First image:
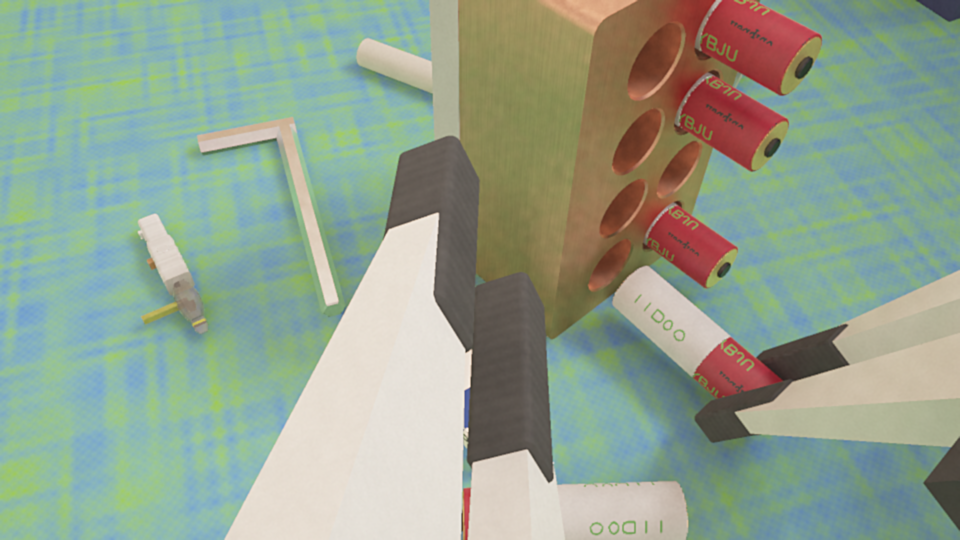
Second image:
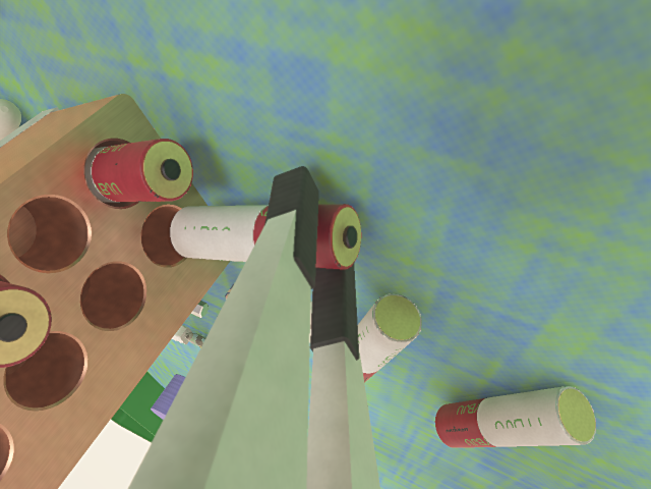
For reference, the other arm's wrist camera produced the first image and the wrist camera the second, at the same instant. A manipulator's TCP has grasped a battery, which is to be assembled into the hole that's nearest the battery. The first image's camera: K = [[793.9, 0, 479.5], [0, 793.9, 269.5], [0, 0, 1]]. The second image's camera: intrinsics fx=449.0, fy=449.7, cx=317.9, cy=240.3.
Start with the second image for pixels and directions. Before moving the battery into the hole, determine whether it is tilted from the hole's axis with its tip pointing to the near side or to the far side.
near side

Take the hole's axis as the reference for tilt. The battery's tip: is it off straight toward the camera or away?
Toward, by 3°.

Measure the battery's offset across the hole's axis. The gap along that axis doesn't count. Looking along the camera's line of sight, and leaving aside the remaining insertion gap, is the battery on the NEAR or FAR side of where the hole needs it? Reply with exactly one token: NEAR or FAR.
FAR

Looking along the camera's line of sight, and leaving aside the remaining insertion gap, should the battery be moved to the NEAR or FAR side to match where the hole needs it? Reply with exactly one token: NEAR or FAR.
NEAR

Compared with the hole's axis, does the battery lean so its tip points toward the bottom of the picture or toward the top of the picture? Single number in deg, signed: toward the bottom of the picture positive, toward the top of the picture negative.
1

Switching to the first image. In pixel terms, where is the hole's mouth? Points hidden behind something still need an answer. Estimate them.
[611, 265]

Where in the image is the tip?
[630, 285]

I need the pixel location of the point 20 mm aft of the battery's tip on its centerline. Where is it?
[685, 334]

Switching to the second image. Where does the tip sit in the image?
[190, 231]

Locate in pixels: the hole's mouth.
[169, 236]

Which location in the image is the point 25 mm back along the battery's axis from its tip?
[259, 234]

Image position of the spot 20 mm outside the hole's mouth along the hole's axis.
[216, 238]

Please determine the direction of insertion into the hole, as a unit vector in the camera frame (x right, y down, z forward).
[-0.81, -0.04, 0.59]

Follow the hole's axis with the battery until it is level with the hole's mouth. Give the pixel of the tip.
[173, 231]

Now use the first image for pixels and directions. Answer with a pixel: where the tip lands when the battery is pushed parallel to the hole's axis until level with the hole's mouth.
[610, 270]

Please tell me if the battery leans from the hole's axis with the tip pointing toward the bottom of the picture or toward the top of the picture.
up
